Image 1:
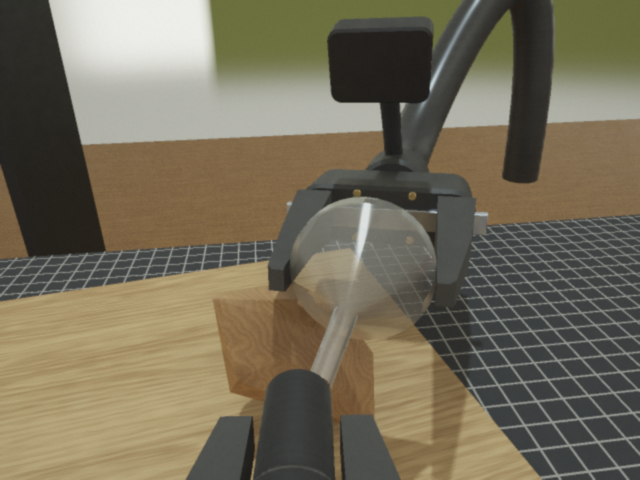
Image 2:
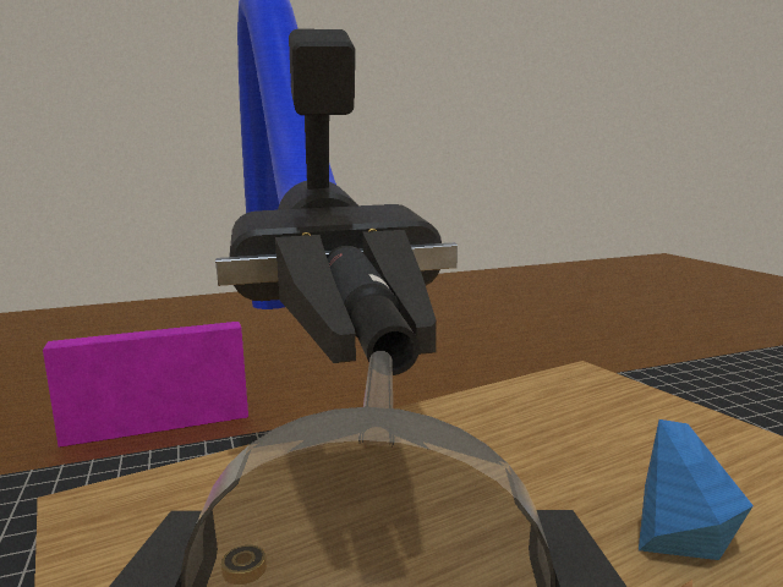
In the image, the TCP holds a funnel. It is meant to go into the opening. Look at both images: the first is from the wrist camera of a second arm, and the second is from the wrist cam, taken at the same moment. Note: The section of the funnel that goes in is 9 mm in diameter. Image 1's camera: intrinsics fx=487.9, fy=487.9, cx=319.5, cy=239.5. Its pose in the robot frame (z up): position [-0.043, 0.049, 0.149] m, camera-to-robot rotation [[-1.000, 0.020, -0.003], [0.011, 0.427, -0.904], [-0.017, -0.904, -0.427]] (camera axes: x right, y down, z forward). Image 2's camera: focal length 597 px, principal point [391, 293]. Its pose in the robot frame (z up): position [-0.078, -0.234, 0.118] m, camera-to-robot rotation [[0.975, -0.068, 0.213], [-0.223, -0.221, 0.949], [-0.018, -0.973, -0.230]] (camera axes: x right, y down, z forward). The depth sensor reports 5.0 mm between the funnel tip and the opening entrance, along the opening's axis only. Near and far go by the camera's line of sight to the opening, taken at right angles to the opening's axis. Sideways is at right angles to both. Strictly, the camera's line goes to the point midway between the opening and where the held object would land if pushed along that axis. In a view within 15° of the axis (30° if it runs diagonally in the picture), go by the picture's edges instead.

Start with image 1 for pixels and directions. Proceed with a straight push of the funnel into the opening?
No. Swing the funnel's rear end 13° left, pivoting on its tip. Move the funnel 5.3 mm left. Then slide it straight in.
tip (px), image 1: [317, 387]
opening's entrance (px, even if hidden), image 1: [298, 396]
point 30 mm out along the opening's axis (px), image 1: [301, 337]
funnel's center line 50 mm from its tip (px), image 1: [347, 308]
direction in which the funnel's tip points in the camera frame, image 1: [-0.22, 0.32, -0.92]
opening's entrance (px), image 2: [393, 351]
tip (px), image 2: [380, 360]
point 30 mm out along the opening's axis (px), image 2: [417, 393]
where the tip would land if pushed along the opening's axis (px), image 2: [377, 354]
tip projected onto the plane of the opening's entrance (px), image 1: [318, 398]
